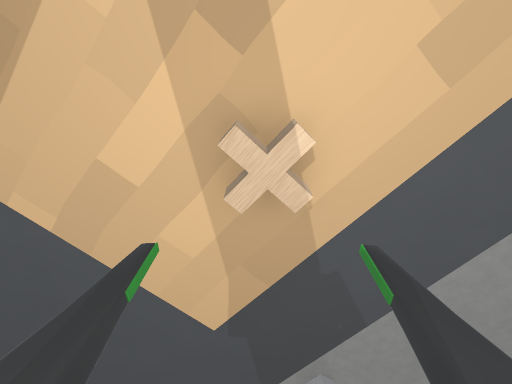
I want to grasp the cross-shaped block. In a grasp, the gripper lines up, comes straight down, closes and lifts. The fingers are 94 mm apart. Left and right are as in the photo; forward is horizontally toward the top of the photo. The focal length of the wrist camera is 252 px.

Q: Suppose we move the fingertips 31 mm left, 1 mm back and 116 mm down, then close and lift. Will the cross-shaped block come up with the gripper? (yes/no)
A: no

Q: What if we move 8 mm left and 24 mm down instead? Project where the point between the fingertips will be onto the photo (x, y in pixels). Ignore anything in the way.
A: [245, 220]

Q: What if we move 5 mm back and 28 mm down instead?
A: [258, 224]

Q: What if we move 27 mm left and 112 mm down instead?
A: [227, 168]

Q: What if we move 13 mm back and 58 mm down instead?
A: [258, 211]

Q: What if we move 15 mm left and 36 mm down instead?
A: [234, 209]

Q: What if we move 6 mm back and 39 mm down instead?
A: [258, 216]

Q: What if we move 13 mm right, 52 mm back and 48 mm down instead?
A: [275, 265]

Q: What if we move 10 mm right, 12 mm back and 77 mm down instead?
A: [271, 197]
